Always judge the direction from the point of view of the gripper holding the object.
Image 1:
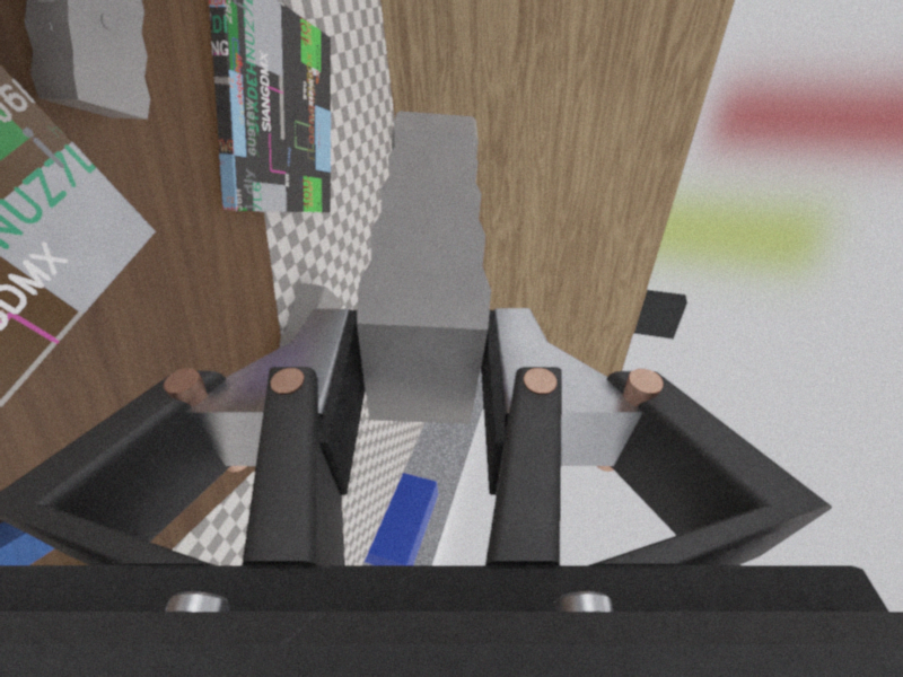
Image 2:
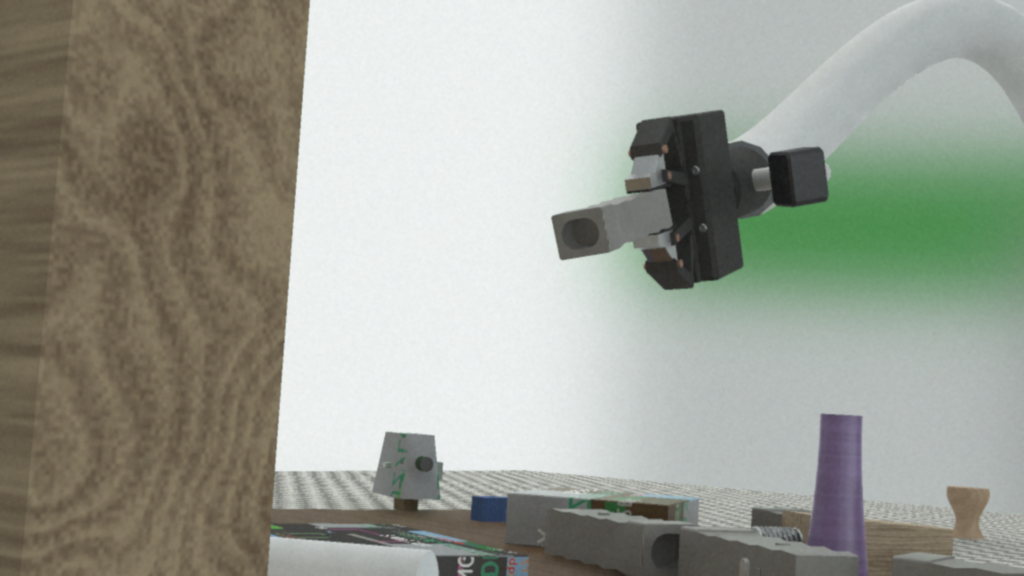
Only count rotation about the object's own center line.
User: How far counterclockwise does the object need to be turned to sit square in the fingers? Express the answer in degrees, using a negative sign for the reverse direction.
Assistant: 4.0
